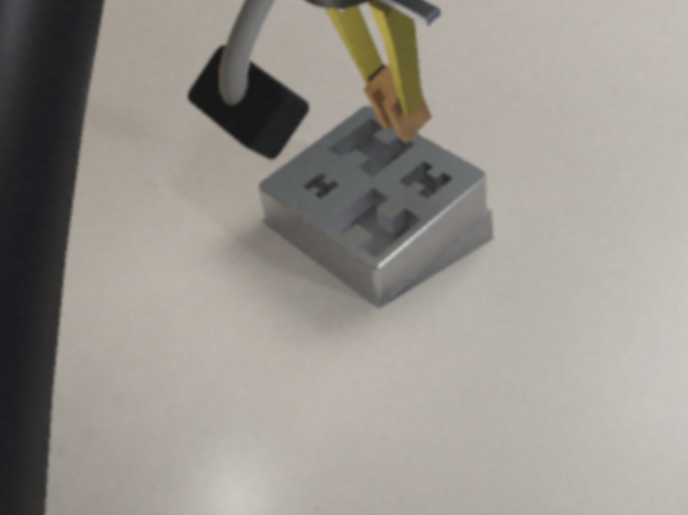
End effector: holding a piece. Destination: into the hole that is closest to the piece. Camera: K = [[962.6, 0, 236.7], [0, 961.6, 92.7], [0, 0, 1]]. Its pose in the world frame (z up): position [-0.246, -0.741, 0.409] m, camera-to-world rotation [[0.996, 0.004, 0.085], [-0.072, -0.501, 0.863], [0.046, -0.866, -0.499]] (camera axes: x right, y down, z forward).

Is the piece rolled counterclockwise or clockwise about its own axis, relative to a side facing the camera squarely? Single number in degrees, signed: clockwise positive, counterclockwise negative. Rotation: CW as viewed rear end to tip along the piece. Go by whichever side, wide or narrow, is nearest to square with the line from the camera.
-26
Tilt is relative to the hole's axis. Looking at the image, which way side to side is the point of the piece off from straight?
Right
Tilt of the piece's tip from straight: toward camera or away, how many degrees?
Away, 14°
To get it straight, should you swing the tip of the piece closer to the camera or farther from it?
closer
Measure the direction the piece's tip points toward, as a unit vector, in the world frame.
[0.44, 0.34, -0.84]
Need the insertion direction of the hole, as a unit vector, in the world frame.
[0.22, 0.16, -0.96]
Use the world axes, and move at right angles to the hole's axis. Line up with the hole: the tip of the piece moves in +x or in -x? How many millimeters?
8.1 mm +x
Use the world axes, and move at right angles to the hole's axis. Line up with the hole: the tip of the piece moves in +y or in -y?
-y
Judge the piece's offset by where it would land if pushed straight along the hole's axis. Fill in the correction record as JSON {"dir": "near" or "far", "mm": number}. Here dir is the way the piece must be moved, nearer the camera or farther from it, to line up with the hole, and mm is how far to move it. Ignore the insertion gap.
{"dir": "near", "mm": 11.9}
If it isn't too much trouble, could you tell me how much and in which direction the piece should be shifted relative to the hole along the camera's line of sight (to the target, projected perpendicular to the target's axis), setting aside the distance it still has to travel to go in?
11.9 mm toward the camera
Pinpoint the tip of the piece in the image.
x=406, y=121
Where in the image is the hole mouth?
x=425, y=179
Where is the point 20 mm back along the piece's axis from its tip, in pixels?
x=398, y=104
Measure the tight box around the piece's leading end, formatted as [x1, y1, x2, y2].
[381, 101, 431, 141]
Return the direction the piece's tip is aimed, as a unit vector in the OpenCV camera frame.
[0.37, 0.56, 0.74]
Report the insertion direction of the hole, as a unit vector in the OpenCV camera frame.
[0.16, 0.76, 0.63]
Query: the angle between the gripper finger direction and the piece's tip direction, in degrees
5
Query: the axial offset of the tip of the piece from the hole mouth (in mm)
42.6
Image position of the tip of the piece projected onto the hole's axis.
x=423, y=132
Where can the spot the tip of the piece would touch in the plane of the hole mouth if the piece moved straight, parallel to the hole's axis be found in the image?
x=409, y=167
